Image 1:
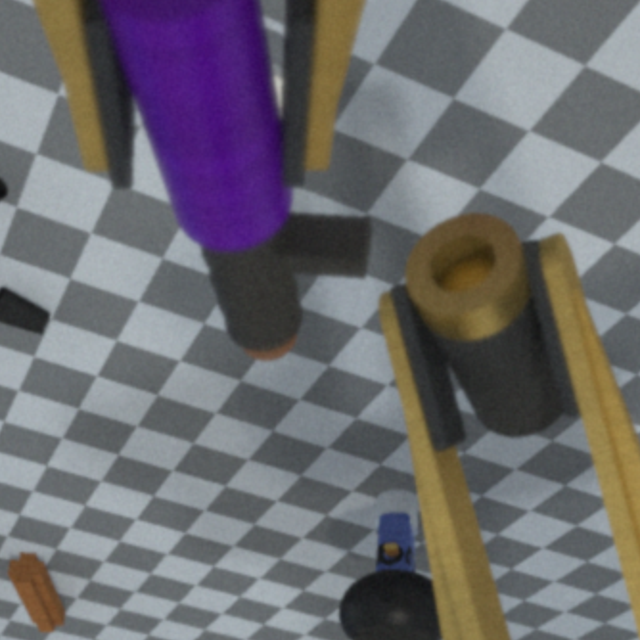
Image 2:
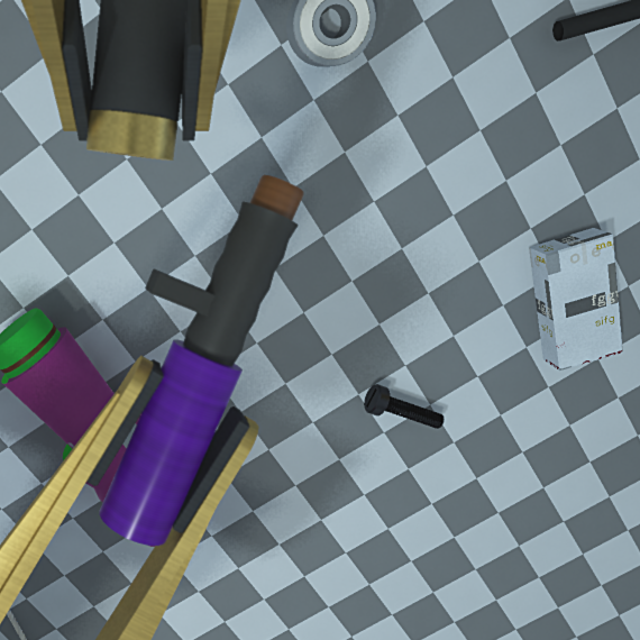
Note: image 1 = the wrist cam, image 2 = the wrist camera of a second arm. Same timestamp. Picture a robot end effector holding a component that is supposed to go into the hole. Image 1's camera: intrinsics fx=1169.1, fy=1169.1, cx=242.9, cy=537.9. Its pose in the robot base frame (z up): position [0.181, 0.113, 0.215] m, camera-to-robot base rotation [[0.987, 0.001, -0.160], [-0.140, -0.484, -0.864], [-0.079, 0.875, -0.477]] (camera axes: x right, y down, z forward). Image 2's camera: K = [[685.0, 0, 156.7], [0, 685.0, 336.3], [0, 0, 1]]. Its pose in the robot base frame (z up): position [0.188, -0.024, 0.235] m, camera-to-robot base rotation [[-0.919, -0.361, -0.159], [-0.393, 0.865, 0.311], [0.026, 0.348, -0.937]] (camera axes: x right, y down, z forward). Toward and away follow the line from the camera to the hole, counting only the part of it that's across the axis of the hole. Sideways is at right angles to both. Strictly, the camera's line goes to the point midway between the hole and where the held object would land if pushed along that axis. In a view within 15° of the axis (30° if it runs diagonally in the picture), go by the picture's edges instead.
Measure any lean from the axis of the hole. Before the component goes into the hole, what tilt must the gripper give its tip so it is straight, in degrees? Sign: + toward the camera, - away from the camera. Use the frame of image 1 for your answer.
+11°
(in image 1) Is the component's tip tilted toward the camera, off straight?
No.
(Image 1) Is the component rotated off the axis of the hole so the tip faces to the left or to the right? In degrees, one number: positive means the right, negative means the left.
-13
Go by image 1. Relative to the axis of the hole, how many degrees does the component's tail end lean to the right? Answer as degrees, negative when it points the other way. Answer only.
+13
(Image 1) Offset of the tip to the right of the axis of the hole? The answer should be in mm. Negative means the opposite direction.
-27.9
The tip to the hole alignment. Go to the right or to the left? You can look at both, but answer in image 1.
Right
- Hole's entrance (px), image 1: [462, 263]
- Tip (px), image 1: [268, 336]
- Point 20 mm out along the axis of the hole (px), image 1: [420, 172]
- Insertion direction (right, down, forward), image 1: [0.41, 0.36, 0.84]
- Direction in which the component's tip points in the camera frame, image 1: [0.14, 0.31, 0.94]
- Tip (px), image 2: [283, 183]
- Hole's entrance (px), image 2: [129, 155]
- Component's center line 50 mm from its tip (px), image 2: [173, 432]
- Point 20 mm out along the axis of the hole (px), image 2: [118, 262]
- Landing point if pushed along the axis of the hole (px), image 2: [284, 174]
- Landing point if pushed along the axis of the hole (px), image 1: [273, 341]
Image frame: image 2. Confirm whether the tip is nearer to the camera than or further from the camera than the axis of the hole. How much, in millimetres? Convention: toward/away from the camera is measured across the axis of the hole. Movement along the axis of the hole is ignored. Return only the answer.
Nearer, 3.1 mm
